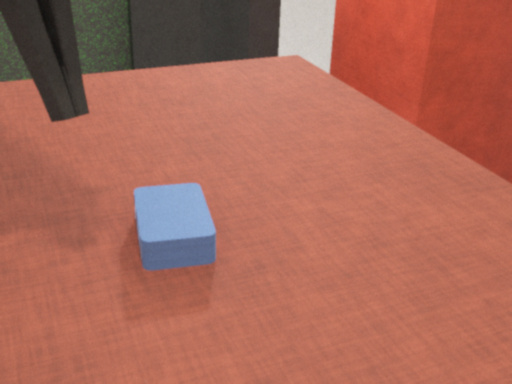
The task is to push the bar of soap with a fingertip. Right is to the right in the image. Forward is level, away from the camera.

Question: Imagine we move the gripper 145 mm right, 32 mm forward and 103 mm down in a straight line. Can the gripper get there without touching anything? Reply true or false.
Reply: true
